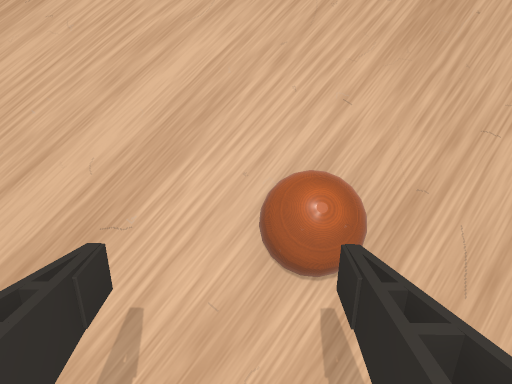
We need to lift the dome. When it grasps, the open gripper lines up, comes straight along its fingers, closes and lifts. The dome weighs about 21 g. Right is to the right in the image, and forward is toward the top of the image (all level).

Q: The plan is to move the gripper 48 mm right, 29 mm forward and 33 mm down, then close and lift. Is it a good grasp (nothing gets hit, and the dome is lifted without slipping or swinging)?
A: Yes.

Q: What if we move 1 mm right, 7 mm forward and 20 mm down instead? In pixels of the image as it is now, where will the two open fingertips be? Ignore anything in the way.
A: (136, 253) and (328, 254)

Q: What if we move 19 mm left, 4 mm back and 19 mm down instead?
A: (77, 282) and (276, 283)
